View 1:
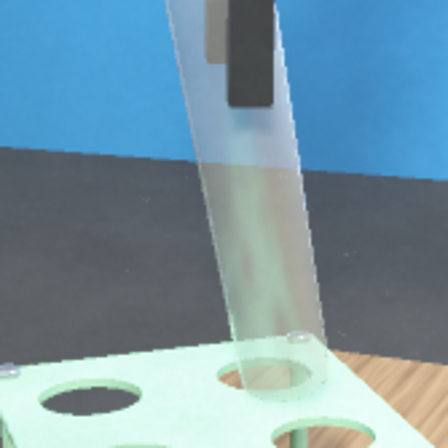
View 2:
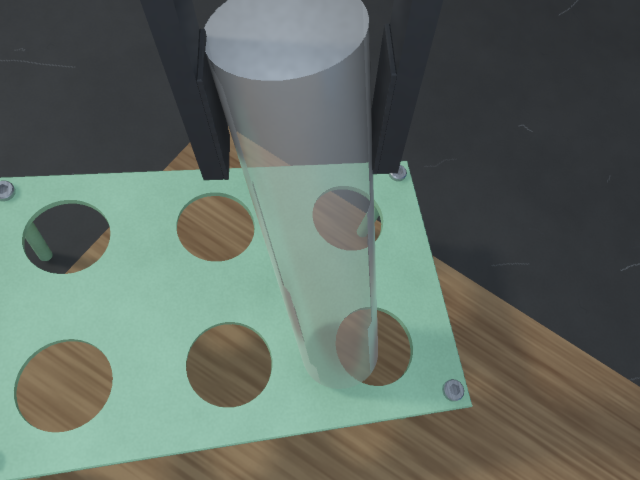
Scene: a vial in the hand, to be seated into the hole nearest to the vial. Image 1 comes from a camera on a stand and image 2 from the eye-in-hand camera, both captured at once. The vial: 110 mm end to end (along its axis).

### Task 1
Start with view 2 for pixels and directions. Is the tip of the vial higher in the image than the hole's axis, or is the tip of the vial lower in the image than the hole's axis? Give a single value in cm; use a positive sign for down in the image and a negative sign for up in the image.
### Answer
0.4

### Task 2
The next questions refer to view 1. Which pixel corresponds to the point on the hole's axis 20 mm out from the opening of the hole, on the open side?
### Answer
[263, 302]

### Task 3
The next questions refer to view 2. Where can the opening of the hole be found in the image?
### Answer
[374, 345]

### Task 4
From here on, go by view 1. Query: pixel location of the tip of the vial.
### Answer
[286, 376]

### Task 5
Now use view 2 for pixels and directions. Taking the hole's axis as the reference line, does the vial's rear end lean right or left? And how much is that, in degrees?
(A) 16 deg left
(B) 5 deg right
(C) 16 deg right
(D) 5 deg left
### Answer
A

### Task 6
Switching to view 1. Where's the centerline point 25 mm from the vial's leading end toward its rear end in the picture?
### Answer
[272, 299]

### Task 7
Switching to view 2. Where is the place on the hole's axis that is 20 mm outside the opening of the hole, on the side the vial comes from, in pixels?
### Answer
[394, 327]

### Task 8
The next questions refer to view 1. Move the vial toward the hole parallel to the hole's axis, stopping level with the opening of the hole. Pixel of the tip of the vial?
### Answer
[286, 389]

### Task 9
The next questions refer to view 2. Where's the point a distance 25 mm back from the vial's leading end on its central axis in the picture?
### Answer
[333, 314]

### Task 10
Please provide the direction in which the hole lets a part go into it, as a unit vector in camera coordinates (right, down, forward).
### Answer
[-0.19, 0.42, 0.89]

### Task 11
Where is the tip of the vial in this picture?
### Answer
[340, 353]

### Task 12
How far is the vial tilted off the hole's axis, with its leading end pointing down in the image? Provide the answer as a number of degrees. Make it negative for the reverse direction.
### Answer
10

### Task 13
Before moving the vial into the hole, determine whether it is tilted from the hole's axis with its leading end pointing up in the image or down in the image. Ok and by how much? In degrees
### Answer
10 deg down

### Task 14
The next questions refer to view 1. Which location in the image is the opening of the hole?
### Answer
[264, 373]

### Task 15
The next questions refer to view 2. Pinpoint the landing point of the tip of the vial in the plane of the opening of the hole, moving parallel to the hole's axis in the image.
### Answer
[337, 355]

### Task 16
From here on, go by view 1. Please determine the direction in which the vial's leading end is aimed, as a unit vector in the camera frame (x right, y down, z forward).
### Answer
[0.02, 0.78, 0.62]

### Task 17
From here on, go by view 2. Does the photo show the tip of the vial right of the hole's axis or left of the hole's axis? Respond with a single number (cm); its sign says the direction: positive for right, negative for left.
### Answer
-1.2

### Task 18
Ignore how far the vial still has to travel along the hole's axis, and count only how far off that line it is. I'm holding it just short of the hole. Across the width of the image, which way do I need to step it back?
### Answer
To the right.
